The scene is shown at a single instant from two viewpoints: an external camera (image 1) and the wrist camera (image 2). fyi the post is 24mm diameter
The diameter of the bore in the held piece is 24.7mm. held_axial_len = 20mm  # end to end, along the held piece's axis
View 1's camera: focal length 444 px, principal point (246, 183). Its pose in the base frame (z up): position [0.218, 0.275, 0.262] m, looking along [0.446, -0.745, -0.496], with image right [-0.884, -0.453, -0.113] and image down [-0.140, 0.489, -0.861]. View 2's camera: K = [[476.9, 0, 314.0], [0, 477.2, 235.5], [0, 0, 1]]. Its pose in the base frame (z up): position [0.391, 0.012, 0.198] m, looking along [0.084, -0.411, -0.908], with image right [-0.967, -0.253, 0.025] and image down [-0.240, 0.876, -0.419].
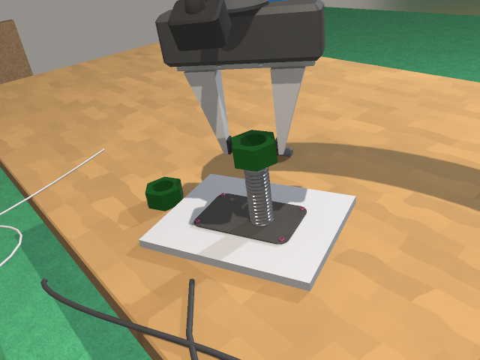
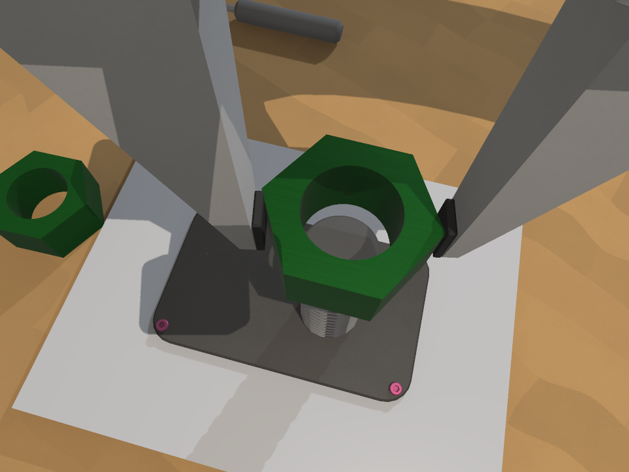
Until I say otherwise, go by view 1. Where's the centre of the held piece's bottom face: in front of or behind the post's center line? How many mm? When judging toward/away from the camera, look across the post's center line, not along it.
0.9 mm in front
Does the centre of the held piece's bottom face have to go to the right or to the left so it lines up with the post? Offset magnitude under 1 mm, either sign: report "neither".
neither
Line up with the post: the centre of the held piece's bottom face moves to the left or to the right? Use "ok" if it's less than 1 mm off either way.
ok
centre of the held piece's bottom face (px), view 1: (255, 160)
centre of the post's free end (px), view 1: (255, 165)
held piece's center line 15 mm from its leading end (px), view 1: (253, 145)
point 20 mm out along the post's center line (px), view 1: (253, 145)
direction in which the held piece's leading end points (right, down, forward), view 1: [0.12, 0.85, 0.51]
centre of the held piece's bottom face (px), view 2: (344, 244)
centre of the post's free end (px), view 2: (341, 250)
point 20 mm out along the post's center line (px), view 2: (347, 218)
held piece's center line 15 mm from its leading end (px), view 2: (350, 220)
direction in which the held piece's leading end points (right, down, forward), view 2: [-0.03, 0.40, 0.92]
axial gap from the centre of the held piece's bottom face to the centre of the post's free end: 6.1 mm
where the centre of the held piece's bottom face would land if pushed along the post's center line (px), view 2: (343, 252)
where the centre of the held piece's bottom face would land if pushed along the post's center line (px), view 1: (256, 165)
